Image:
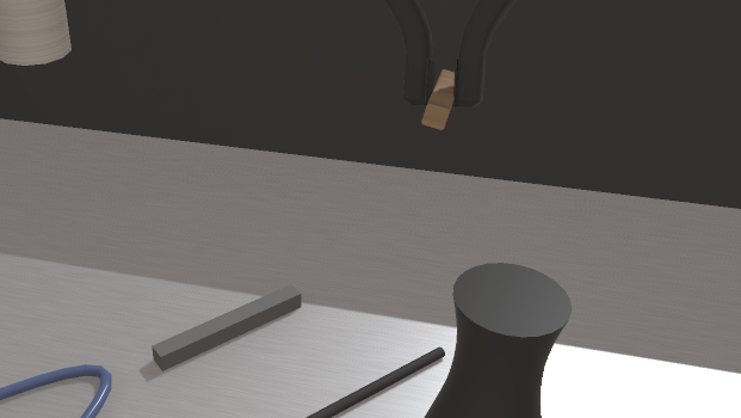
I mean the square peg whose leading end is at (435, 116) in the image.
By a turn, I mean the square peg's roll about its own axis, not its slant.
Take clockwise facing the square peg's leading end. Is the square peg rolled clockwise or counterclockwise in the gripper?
Clockwise

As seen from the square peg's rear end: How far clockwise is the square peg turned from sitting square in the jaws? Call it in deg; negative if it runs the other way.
-17

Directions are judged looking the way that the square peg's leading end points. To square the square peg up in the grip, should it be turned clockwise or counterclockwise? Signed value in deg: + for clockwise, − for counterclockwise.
17

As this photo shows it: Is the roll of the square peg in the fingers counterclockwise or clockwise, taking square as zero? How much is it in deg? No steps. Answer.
Clockwise, 17°
